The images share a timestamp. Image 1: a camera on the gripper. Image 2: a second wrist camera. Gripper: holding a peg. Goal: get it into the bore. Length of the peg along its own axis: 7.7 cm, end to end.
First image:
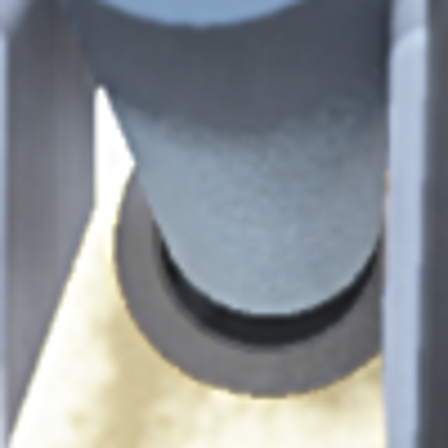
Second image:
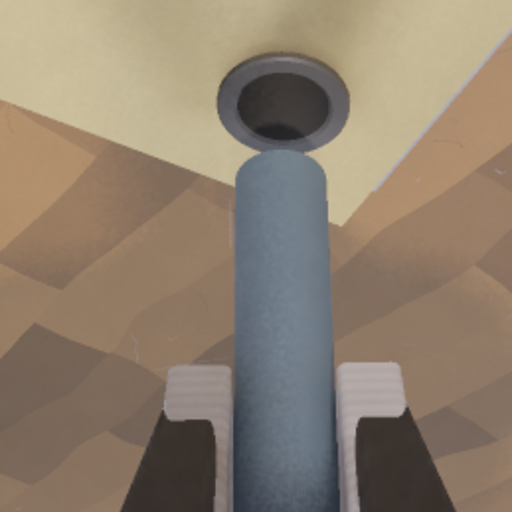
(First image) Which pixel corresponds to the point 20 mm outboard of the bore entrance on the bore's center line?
[272, 184]
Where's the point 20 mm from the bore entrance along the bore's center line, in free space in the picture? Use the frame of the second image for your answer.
[279, 211]
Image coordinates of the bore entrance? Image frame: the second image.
[283, 110]
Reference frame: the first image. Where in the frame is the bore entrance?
[269, 236]
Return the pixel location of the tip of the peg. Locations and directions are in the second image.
[280, 182]
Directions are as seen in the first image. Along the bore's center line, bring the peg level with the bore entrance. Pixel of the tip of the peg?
[269, 237]
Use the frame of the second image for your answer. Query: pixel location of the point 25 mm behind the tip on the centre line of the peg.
[283, 320]
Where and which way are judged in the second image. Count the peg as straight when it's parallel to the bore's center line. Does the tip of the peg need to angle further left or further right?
Further right
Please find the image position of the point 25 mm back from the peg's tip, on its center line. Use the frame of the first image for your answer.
[256, 121]
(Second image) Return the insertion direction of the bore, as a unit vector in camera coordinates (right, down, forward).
[0.02, -0.85, 0.53]
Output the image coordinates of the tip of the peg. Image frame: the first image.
[271, 201]
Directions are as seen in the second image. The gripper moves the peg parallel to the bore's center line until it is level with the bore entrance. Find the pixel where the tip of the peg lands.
[283, 109]
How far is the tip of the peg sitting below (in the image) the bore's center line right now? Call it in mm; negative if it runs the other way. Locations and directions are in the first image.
0
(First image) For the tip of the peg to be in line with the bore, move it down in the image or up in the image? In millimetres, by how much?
0 mm
